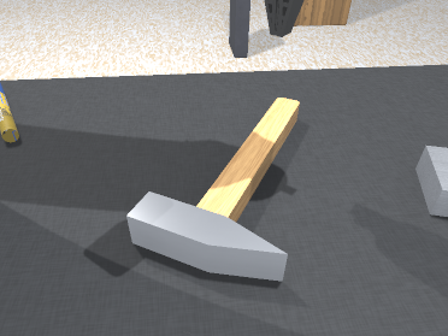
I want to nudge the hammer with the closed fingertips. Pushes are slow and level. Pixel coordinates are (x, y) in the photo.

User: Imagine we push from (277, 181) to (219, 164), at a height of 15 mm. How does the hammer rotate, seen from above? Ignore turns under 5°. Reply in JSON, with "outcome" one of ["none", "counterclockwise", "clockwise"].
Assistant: {"outcome": "counterclockwise"}

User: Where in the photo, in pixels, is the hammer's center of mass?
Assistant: (202, 225)
